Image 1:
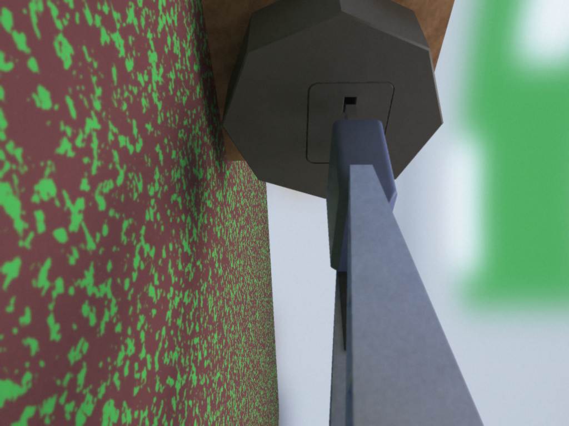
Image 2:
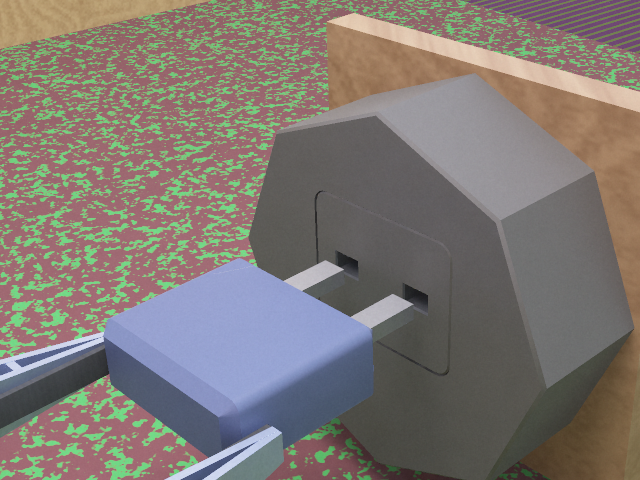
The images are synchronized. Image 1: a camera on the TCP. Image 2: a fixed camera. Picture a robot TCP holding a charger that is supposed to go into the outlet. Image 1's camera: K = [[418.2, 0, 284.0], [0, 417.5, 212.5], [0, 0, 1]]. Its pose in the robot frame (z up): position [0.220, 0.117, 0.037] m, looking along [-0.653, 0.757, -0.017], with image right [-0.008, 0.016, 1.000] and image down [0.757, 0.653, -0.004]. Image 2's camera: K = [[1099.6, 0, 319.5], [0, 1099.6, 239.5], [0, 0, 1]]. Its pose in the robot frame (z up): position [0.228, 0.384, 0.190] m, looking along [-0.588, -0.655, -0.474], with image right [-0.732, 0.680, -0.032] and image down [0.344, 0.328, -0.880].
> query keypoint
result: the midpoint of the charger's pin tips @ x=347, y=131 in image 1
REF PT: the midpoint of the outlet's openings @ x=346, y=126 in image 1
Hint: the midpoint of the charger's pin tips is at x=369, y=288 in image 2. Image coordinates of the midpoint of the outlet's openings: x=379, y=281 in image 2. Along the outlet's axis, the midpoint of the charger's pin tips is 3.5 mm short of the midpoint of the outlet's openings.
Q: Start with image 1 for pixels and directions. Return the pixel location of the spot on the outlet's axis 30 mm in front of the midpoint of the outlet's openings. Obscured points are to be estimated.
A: x=353, y=174
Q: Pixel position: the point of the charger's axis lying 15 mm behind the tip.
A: x=350, y=155
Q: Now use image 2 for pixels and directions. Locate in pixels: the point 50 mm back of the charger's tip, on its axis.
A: x=195, y=381
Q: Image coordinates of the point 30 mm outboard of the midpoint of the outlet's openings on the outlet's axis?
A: x=282, y=333
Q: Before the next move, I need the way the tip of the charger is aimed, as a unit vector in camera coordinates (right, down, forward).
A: [0.73, -0.35, 0.58]
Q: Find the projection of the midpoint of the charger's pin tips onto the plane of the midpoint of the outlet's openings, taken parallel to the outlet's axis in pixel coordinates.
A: x=380, y=282
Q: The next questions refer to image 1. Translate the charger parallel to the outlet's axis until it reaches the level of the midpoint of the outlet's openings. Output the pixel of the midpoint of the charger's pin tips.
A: x=346, y=126
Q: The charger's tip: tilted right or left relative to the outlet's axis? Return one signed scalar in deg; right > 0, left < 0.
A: 1
